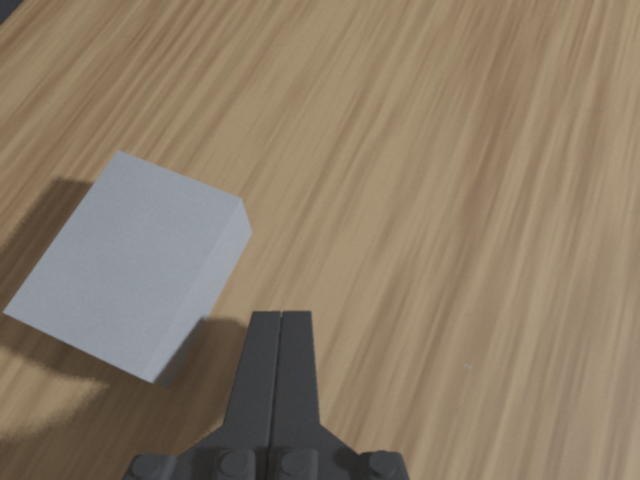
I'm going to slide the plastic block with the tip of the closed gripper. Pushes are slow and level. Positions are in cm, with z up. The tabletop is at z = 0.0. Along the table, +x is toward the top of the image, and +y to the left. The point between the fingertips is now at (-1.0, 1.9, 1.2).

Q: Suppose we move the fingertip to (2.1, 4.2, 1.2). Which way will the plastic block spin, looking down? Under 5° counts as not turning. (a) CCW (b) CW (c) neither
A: a
